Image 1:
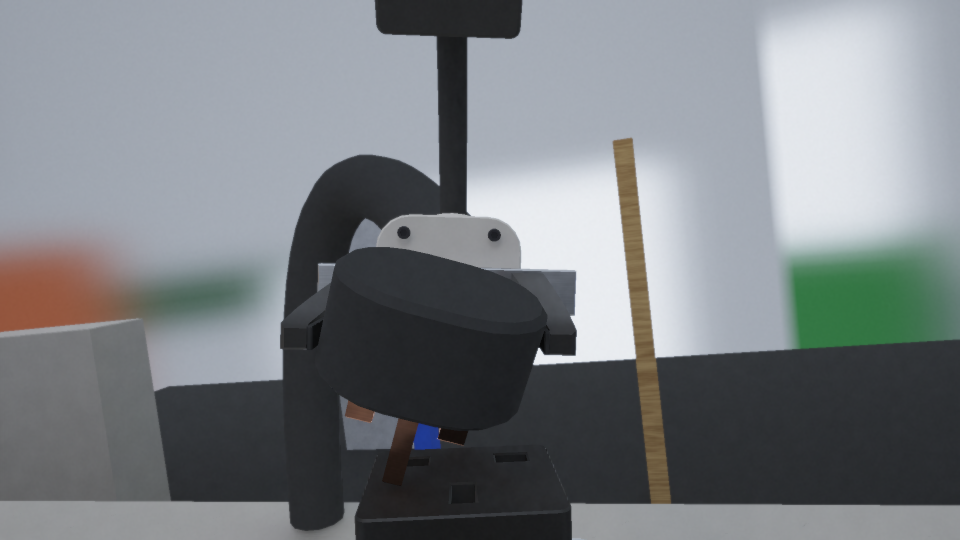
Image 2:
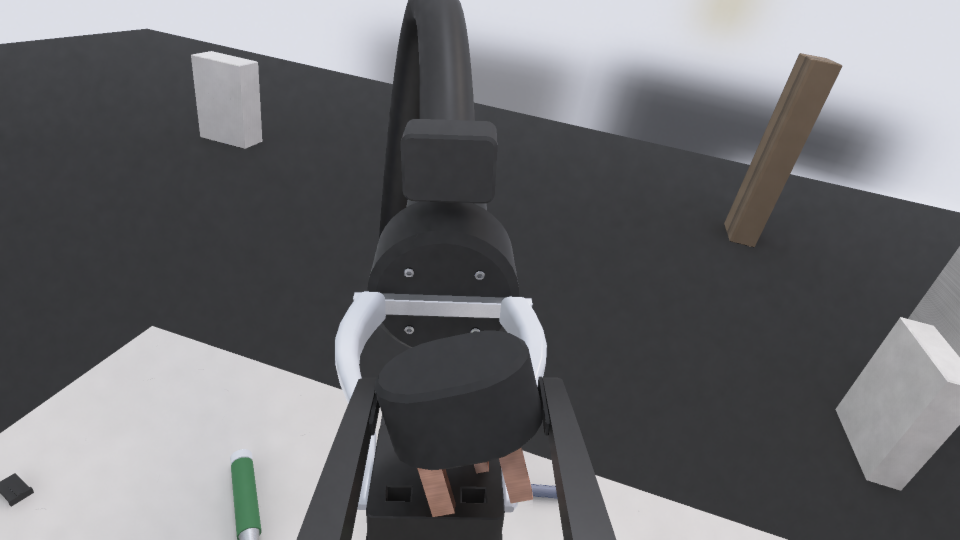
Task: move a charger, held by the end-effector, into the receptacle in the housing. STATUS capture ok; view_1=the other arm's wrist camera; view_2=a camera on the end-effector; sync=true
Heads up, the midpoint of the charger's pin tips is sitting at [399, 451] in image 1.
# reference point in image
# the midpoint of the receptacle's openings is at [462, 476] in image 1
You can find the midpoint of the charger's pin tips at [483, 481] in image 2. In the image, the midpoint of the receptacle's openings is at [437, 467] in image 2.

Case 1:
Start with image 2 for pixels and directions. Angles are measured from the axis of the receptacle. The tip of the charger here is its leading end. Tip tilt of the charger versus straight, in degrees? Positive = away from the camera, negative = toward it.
-14°
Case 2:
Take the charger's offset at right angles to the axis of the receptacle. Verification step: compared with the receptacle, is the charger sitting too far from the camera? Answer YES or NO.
NO
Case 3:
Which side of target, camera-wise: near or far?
Near.
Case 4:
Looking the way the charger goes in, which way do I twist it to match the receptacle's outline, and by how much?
Counterclockwise, 2°
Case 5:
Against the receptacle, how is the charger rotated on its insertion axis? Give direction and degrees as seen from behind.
Clockwise 2°
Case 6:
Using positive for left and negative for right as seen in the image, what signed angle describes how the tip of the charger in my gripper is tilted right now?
-17°
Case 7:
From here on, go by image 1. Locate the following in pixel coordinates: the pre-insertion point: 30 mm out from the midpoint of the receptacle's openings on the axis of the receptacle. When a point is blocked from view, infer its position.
[458, 333]
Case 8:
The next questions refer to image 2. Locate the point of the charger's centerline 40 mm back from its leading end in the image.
[450, 362]
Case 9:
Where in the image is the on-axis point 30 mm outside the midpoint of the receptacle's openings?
[440, 396]
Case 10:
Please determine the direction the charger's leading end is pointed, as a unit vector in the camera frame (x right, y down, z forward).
[0.23, 0.93, 0.28]
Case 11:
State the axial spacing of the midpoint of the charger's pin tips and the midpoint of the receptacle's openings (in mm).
3 mm
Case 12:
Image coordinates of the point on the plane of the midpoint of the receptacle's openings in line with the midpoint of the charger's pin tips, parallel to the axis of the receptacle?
[482, 488]
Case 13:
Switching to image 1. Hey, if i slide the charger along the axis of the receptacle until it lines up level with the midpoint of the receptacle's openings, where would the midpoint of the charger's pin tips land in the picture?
[400, 465]
